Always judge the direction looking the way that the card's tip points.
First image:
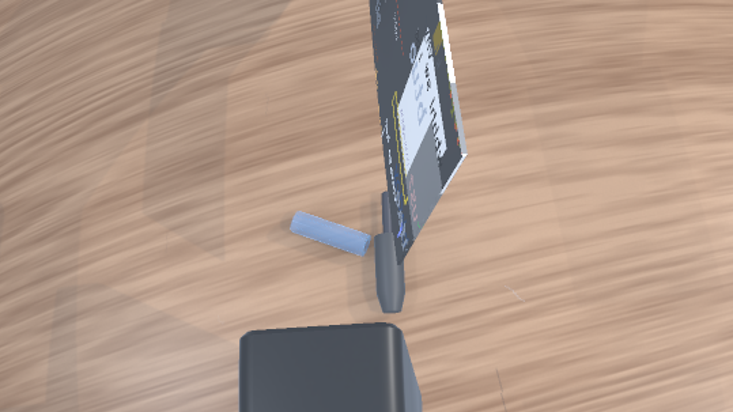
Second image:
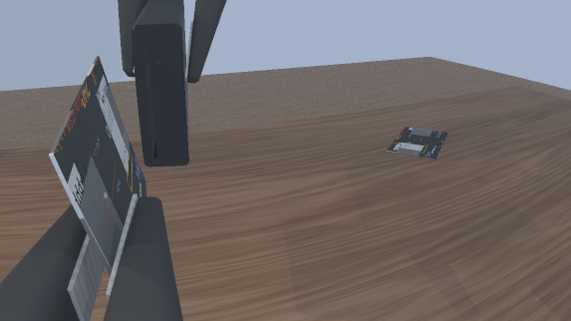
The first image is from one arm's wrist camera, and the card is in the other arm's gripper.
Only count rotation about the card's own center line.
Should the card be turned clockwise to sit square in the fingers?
Yes
